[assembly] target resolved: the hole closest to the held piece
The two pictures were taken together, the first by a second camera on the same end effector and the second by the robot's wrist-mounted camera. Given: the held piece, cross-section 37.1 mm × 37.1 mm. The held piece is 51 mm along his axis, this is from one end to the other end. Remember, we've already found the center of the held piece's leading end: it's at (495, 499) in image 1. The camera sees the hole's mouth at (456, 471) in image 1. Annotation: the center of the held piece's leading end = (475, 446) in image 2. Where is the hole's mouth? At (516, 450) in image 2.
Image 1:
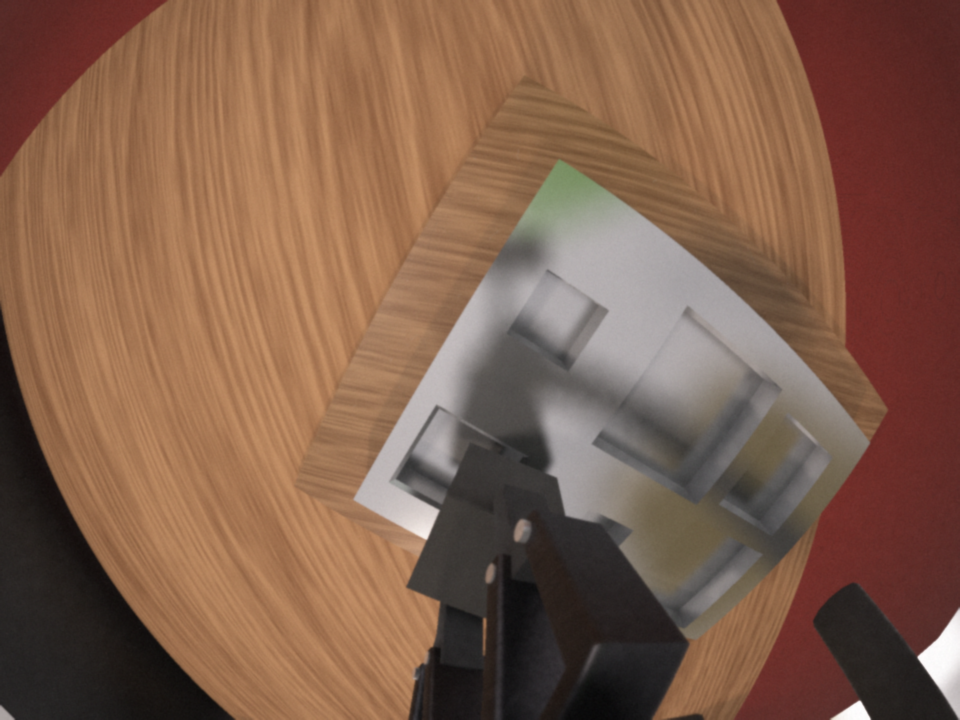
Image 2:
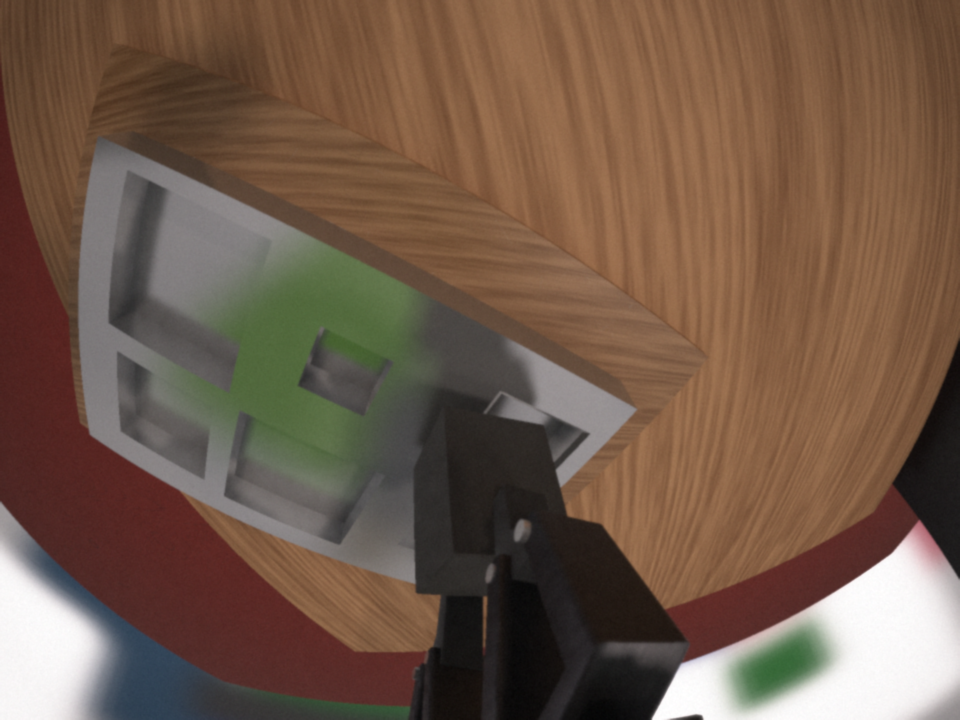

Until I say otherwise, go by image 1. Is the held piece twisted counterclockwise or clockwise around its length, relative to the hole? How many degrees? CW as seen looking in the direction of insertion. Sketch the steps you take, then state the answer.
Across its leading end, its midline runs from (454, 482) to (536, 514)
Matched to the hole, that would run from (458, 476) to (532, 520)
So it's rolled about 10° counterclockwise
=> counterclockwise, 10°
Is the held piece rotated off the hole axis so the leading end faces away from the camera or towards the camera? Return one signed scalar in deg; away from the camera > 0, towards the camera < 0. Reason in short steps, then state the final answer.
If it were straight, the held piece would be seen about 35° from end-on
It's seen about 25° from end-on
Its tail end leans 35 - 25 = 10° towards the camera, so its leading end points away from the camera
=> +10
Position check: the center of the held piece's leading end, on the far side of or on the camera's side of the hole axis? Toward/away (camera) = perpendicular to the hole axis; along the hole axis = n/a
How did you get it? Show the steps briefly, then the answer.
Image 1: leading end at (495, 499), hole at (456, 471)
Image 2: leading end at (475, 446), hole at (516, 450)
Let g be the gap along the axis, d the offset away from image 1's camera, and s the offset to the right in image 1
s ≈ 16.9 mm
In image 1 it looks 8.3 mm out along the axis: 0.52 g + 0.85 d - 0.08 s = 8.3
In image 2 it looks -4.0 mm out along the axis: 0.7 g - 0.69 d - 0.19 s = -4.0
Solving: g = 6.3 mm, d = 7.5 mm
=> far side
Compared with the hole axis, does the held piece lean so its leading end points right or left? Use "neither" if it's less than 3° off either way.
right
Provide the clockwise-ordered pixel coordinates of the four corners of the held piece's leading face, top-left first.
(471, 443), (554, 477), (518, 548), (439, 517)
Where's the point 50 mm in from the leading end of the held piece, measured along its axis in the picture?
(484, 567)
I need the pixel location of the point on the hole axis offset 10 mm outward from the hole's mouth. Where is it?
(454, 484)
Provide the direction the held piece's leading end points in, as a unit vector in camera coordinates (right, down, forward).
[0.10, -0.08, 0.99]
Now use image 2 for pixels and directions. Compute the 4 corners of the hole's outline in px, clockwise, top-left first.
(502, 396), (583, 435), (527, 493), (448, 464)
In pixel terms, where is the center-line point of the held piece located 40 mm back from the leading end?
(488, 547)
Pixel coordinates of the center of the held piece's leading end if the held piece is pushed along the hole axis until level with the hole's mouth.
(475, 435)
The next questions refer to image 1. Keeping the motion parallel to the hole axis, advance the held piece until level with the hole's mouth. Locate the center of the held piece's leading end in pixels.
(495, 490)
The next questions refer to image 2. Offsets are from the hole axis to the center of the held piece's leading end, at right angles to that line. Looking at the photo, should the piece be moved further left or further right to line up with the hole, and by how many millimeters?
Further right, 15.1 mm
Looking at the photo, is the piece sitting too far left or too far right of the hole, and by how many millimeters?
Too far left, 15.1 mm
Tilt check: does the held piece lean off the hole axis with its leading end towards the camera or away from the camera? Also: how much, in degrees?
towards, 11°
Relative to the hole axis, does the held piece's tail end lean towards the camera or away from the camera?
away
